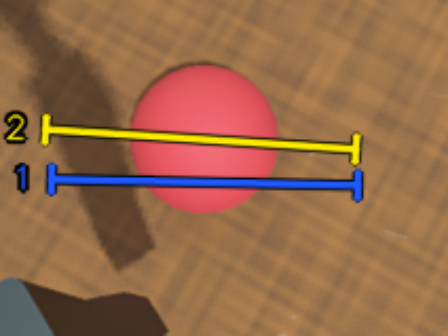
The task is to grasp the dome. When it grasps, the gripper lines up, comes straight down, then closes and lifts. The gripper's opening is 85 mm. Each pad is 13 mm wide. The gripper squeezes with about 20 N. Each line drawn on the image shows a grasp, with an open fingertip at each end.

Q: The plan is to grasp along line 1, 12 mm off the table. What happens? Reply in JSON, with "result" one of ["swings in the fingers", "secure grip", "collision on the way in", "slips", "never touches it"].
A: {"result": "slips"}
